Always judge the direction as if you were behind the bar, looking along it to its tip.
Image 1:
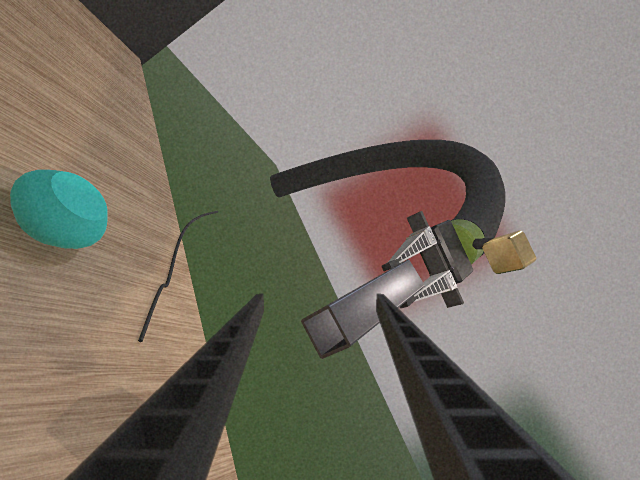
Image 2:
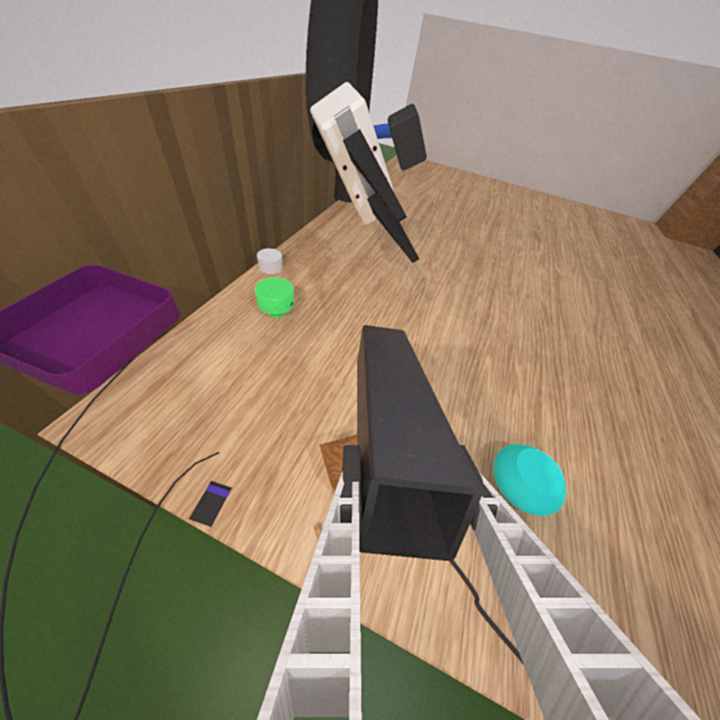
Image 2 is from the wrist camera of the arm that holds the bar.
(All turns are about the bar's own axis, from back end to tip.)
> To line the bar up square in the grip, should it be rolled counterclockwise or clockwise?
Counterclockwise
